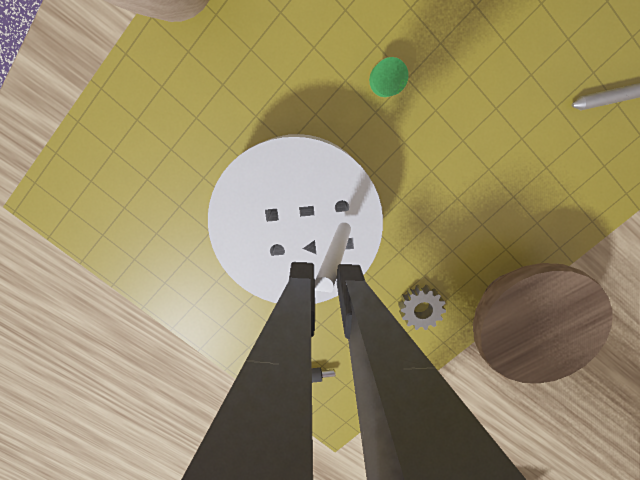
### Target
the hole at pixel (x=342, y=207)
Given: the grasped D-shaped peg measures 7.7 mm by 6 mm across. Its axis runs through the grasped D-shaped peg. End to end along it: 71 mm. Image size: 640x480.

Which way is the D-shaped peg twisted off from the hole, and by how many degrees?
Clockwise, 9°
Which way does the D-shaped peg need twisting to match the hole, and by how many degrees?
Counterclockwise, 9°
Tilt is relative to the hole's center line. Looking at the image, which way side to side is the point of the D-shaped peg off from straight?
Right
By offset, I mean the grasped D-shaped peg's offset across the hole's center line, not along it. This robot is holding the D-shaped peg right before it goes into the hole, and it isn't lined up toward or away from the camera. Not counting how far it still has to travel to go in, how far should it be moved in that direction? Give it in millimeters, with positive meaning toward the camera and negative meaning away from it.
+9.8 mm
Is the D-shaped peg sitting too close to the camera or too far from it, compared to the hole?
Too far
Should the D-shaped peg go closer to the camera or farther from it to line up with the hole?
Closer
